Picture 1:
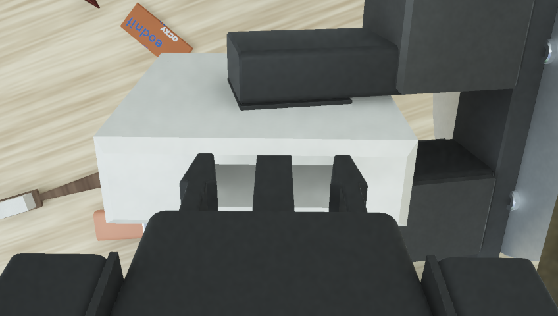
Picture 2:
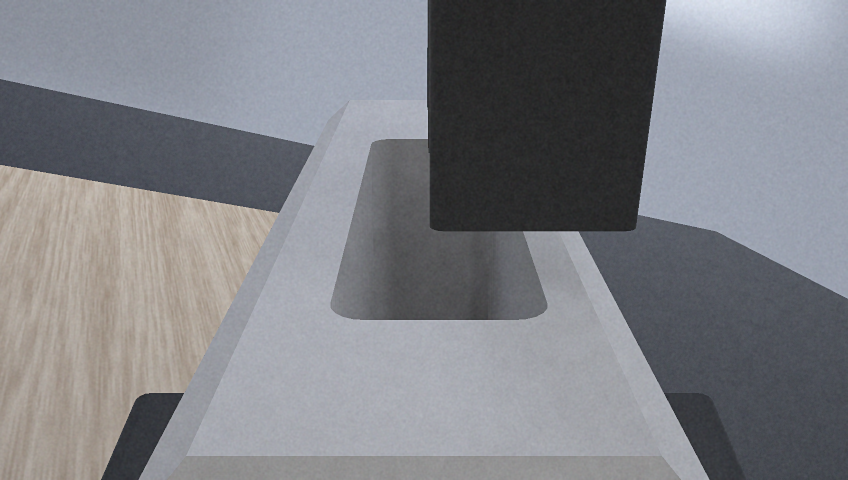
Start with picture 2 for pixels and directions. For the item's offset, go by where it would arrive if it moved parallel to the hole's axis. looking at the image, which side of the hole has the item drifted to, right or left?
right
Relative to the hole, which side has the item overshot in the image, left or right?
Right
